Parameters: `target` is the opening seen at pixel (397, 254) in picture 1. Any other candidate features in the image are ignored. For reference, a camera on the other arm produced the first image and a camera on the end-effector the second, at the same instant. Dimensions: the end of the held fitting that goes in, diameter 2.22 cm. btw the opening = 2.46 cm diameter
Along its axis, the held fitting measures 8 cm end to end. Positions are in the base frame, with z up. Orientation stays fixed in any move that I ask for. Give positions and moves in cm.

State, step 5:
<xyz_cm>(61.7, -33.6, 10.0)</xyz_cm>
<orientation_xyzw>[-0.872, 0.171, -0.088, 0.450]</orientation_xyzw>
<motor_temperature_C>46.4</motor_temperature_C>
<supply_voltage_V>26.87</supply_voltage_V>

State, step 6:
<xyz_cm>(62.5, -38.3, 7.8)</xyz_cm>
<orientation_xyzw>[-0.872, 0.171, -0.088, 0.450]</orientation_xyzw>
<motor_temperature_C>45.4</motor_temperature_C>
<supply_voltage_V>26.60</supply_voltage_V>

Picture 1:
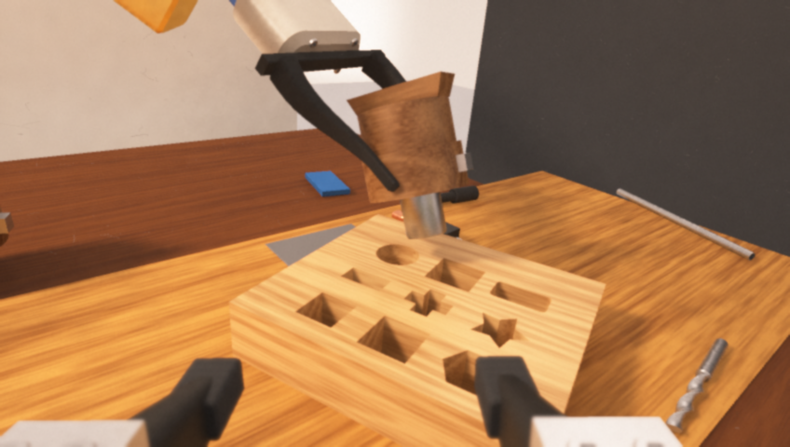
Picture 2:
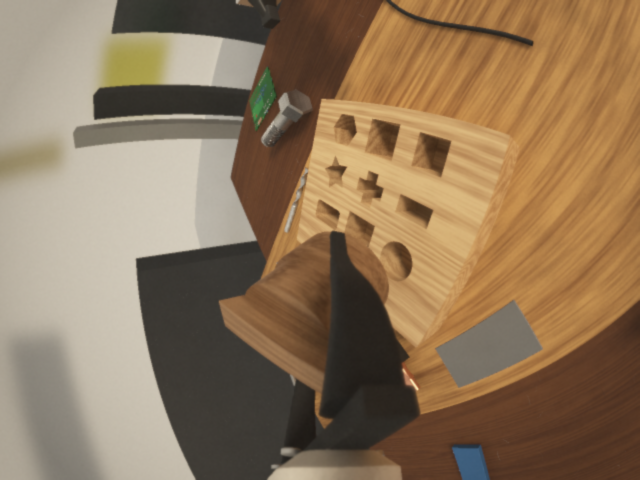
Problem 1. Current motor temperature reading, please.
45.4 C

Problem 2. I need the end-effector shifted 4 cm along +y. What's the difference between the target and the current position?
(0.0, 4.0, 0.0)

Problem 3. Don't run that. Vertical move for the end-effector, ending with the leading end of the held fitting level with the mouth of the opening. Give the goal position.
(62.5, -38.3, 6.2)

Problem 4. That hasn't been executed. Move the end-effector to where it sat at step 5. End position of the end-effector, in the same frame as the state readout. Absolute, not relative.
(61.7, -33.6, 10.0)
